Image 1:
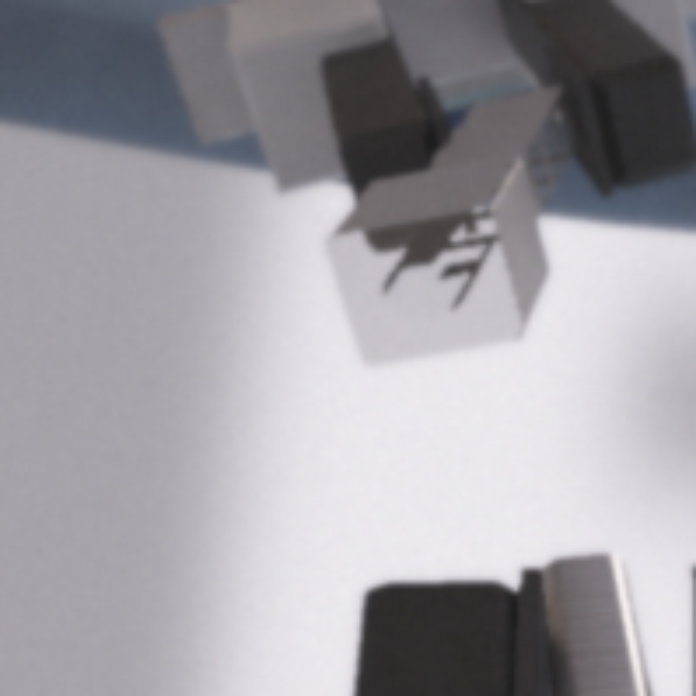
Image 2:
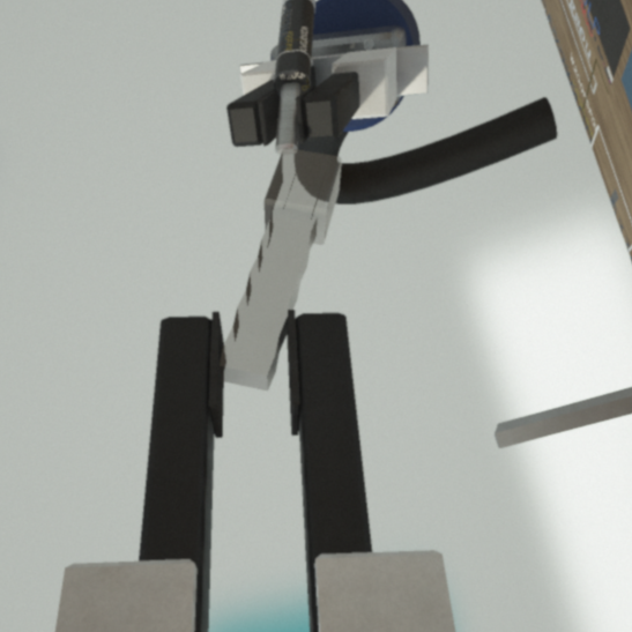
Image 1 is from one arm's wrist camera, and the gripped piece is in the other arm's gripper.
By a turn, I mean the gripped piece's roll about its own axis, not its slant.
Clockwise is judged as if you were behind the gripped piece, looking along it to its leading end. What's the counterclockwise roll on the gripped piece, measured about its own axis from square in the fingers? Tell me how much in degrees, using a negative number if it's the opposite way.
0
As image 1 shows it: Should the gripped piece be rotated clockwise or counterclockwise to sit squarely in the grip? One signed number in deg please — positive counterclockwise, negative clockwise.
0
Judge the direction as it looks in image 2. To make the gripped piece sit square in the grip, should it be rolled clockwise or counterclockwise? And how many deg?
0 degrees
